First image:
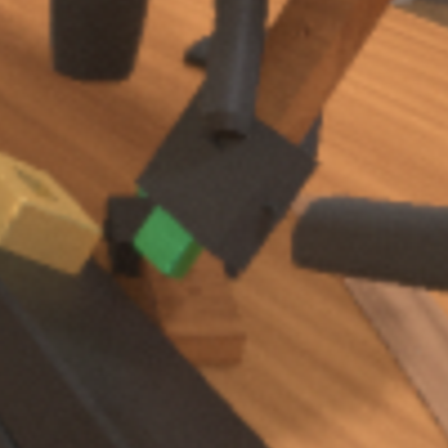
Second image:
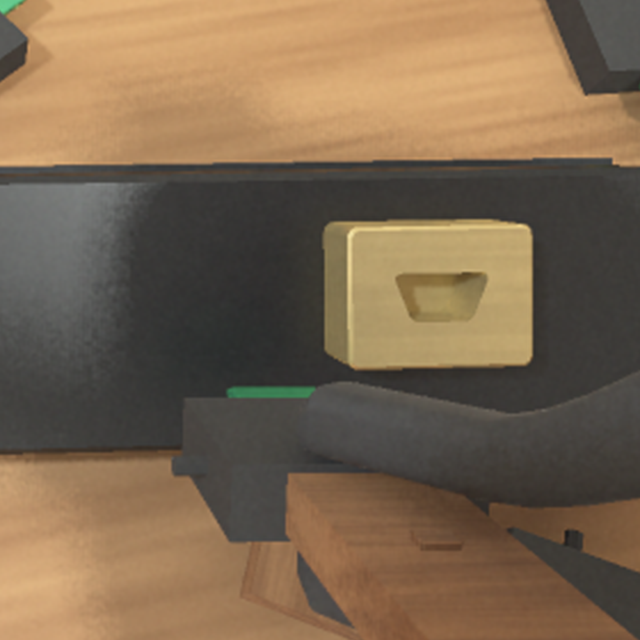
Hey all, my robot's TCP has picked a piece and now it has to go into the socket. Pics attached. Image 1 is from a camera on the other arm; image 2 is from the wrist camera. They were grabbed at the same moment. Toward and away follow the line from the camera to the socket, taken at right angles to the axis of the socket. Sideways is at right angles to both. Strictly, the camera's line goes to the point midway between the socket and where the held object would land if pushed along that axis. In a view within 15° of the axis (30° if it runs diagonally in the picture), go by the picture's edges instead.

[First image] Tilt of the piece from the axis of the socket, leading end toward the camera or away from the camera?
Toward
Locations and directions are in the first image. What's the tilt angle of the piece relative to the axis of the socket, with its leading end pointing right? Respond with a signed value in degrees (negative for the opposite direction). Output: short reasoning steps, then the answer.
Leading end at [159, 264]
30 mm back along its center line: [275, 97]
If it were straight, that would be at [265, 91]
The difference has a component of 11.6 px right
At about 6.77 px/mm, that's 11.6 / 6.77 = 1.7 mm
Its back end leans asin(1.7 / 30) = 3° that way, so its leading end points left
=> -3
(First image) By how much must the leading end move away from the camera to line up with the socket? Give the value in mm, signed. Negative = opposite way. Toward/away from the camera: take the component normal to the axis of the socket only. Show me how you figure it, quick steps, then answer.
The first image: leading end at [159, 264], socket at [36, 185]
The second image: leading end at [271, 409], socket at [442, 297]
Let g be the gap along the axis, d the offset away from the first image's camera, and s the offset to the right in the first image
s ≈ 22.5 mm
In the first image it looks -0.7 mm out along the axis: 0.98 g + 0.2 d - 0.01 s = -0.7
In the second image it looks -13.4 mm out along the axis: 0.45 g + 0.84 d - 0.3 s = -13.4
Solving: g = 1.3 mm, d = -8.6 mm
=> 8.6
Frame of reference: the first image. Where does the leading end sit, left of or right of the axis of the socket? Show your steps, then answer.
Leading end at [159, 264], socket at [36, 185]
Gap along the axis ≈ 1.3 mm
Pushed straight in, it lands at [155, 271]
Its miss has a component of 146.6 px right
Scale that way ≈ 6.52 px/mm
Offset = 146.6 / 6.52 = 22.5 mm
=> Right
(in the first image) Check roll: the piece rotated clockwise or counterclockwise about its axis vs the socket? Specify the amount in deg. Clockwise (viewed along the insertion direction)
Clockwise, 1°
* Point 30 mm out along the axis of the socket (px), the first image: [134, 20]
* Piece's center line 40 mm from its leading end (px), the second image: [430, 576]
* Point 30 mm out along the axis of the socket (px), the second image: [601, 348]
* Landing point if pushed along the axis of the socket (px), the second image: [268, 406]
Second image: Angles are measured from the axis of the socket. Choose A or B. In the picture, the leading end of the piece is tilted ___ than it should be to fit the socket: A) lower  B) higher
B
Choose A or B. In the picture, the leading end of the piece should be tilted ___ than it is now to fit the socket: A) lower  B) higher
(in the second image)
A
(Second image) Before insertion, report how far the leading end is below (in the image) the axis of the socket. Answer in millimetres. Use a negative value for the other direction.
20.6
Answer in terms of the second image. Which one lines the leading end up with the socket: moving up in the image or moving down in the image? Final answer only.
Up
